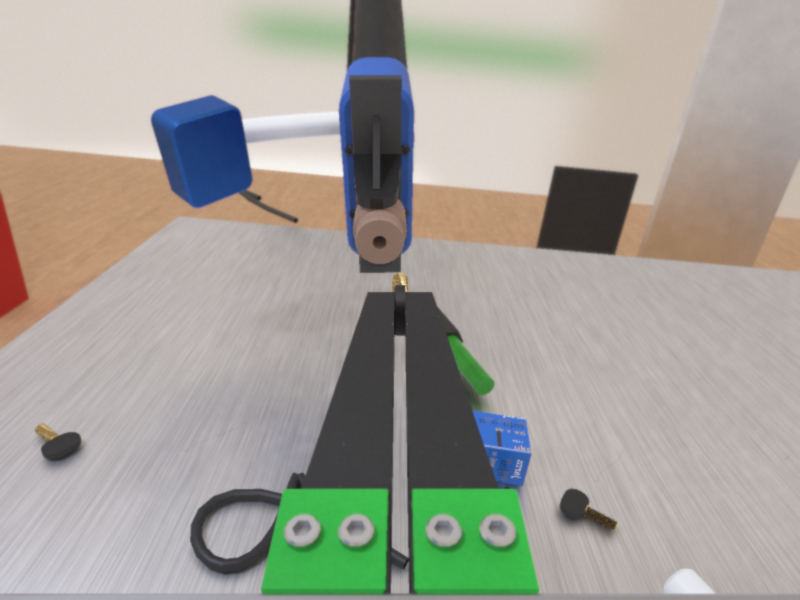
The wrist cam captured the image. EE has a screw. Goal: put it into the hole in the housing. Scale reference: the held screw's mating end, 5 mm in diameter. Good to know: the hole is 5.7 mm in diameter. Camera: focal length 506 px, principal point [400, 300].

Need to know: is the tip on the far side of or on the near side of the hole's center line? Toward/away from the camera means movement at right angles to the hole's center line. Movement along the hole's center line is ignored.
near side
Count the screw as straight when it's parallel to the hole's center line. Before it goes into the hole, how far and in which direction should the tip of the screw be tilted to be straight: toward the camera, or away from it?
2° away from the camera
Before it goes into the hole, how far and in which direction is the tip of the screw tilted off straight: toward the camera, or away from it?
2° toward the camera
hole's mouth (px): [379, 242]
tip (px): [400, 278]
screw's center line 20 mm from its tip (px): [400, 313]
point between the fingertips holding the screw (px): [400, 308]
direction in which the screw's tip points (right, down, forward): [0.00, -0.53, 0.85]
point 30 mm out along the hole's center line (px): [378, 276]
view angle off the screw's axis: 30 degrees
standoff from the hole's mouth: 44.1 mm
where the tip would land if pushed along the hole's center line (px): [397, 227]
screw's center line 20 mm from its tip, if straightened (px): [401, 311]
